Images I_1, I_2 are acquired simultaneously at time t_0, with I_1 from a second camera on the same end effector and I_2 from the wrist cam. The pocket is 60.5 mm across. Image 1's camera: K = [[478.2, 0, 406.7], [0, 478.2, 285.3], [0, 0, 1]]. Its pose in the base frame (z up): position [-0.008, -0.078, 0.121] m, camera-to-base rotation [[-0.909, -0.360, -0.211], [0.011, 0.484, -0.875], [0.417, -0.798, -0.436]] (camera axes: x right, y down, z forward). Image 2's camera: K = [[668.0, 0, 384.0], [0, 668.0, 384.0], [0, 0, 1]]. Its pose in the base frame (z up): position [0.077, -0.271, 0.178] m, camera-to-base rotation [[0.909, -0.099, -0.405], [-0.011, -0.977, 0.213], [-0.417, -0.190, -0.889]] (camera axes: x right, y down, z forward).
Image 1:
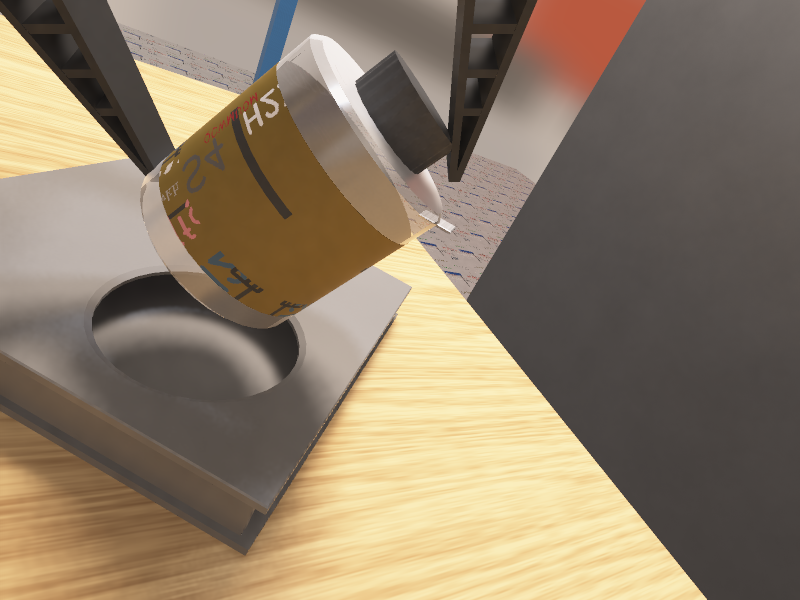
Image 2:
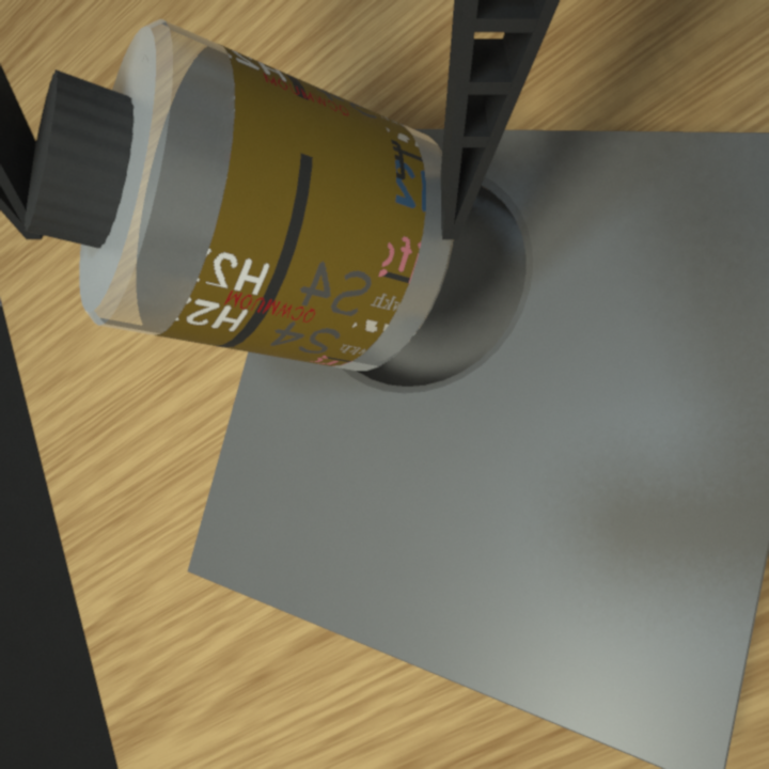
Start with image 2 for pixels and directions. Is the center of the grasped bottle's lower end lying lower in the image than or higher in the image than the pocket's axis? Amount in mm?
4.0 mm lower

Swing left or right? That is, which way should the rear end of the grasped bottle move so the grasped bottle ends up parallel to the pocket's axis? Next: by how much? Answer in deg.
30.5 deg right

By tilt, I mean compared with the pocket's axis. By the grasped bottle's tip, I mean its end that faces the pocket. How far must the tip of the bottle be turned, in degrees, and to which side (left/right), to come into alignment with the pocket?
30.5 degrees, left

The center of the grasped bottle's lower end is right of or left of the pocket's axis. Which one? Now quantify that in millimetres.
2.5 mm right
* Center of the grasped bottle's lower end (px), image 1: (223, 248)
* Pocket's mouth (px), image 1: (206, 324)
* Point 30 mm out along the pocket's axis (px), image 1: (231, 244)
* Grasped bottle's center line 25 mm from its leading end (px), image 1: (286, 202)
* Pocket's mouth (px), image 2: (414, 276)
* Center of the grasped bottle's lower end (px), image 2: (382, 254)
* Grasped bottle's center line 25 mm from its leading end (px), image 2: (286, 225)
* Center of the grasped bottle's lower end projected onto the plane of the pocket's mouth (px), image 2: (422, 288)
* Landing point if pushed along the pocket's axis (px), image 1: (203, 314)
